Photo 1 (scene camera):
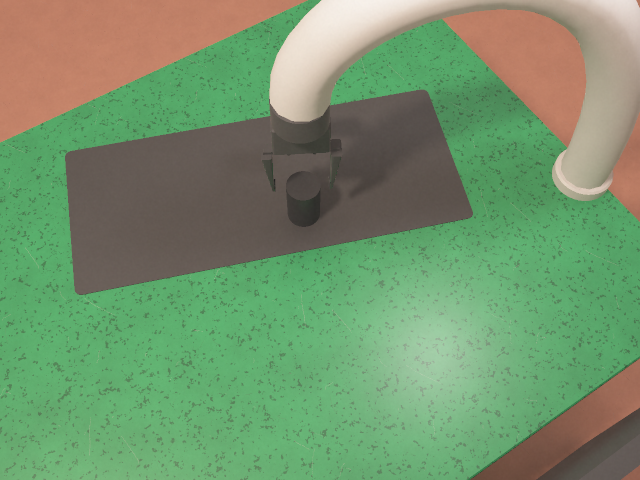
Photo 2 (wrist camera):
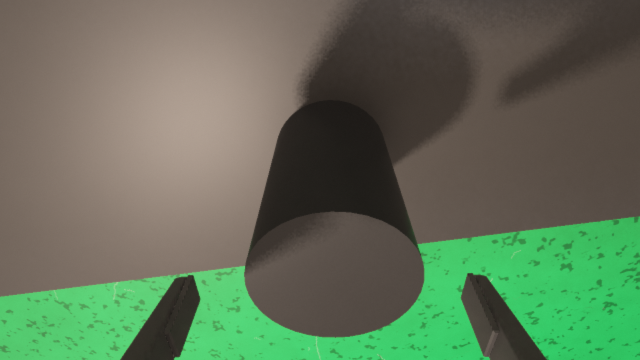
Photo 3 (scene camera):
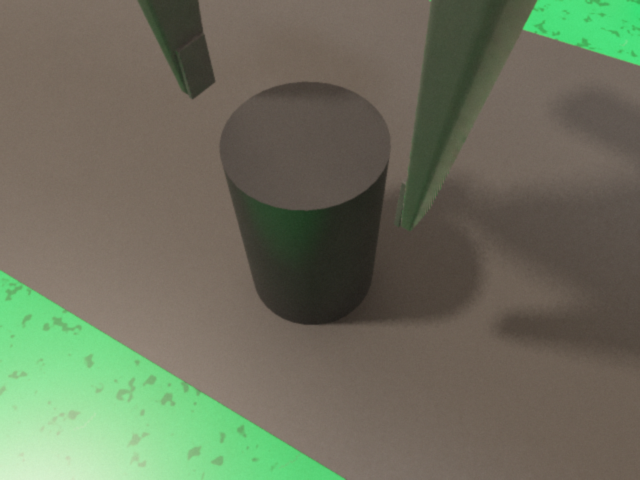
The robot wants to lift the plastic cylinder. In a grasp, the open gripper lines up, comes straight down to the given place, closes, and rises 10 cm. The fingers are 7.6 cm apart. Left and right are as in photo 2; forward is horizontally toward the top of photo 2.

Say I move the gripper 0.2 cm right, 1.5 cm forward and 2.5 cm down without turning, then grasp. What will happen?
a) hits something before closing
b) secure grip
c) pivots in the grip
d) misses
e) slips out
b

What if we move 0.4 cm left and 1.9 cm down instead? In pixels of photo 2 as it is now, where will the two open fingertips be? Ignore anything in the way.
[203, 242] and [433, 240]

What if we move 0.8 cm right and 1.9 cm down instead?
[237, 241] and [467, 239]

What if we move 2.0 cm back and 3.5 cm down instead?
[232, 252] and [423, 251]

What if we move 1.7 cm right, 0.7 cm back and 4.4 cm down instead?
[274, 212] and [465, 210]
